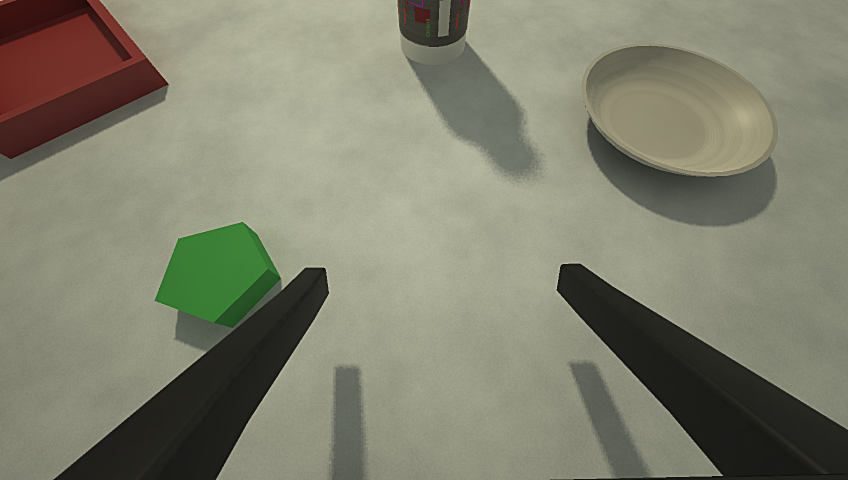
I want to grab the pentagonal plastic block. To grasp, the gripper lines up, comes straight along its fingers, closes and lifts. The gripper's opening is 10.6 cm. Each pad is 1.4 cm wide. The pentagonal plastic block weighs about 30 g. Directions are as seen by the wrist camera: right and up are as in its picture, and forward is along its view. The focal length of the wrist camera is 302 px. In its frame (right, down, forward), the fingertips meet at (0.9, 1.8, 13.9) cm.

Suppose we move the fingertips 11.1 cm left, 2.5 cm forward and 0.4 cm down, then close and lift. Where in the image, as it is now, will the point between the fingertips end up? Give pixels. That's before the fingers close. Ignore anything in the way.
(235, 281)

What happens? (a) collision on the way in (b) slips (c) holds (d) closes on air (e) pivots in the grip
c
